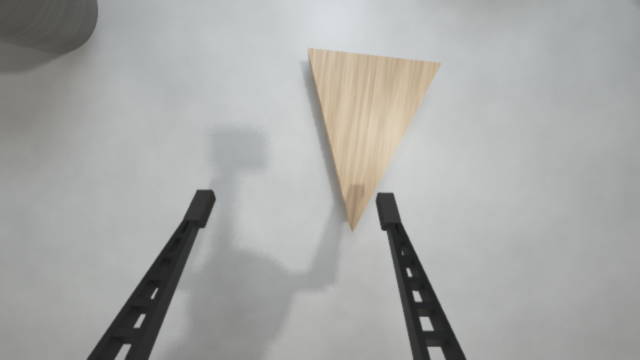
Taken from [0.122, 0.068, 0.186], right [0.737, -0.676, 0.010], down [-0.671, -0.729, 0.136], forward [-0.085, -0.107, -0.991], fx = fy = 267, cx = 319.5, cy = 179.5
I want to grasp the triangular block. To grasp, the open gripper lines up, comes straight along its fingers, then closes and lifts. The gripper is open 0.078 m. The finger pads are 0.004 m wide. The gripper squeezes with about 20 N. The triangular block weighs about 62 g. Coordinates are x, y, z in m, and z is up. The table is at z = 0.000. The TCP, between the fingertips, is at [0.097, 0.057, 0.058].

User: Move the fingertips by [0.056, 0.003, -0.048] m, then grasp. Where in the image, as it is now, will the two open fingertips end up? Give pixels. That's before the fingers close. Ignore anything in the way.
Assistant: [301, 118] and [421, 120]

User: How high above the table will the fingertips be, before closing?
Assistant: 0.010 m

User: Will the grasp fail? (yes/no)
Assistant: no

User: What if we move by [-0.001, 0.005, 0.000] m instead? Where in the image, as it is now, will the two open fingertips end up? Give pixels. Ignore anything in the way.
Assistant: [205, 188] and [367, 191]

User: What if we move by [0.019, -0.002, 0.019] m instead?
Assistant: [234, 175] and [424, 178]

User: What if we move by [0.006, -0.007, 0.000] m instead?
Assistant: [233, 196] and [394, 199]

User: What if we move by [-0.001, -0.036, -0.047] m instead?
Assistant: [278, 221] and [394, 222]
